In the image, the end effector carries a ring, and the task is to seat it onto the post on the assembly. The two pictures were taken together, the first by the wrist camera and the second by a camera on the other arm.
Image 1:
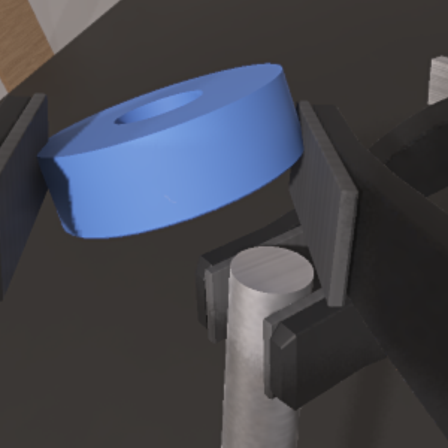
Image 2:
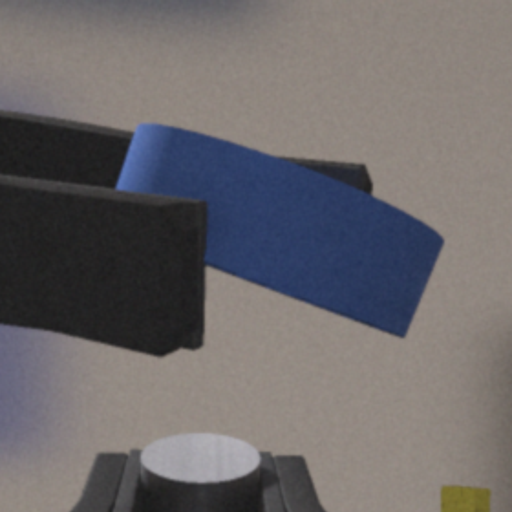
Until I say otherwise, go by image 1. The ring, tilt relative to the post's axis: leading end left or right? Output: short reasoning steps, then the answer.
Leading end at (184, 179)
10 mm back along its center line: (164, 123)
If it were straight, that would be at (185, 123)
The difference has a component of 21.8 px left
At about 6.21 px/mm, that's 21.8 / 6.21 = 3.5 mm
Its back end leans asin(3.5 / 10) = 20° that way, so its leading end points right
So: right

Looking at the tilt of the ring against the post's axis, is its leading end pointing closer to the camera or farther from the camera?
closer

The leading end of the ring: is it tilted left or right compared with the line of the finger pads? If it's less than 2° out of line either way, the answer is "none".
right

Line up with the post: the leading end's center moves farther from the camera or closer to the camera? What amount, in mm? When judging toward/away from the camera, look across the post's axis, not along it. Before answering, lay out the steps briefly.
Image 1: leading end at (184, 179), post at (271, 268)
Image 2: leading end at (254, 283), post at (200, 456)
Let g be the gap along the axis, d the offset away from image 1's camera, and s the offset to the right in image 1
s ≈ -15.6 mm
In image 1 it looks 12.8 mm out along the axis: 0.84 g + 0.55 d + 0.04 s = 12.8
In image 2 it looks 22.8 mm out along the axis: 0.91 g - 0.25 d - 0.32 s = 22.8
Solving: g = 18.5 mm, d = -3.9 mm
So: farther, 3.9 mm

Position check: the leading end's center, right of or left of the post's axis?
left
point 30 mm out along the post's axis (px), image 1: (283, 110)
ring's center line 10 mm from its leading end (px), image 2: (281, 209)
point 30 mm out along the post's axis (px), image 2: (204, 206)
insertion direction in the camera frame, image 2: [-0.02, 0.92, 0.39]
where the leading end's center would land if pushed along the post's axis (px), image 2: (249, 414)
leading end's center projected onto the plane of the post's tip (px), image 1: (182, 275)
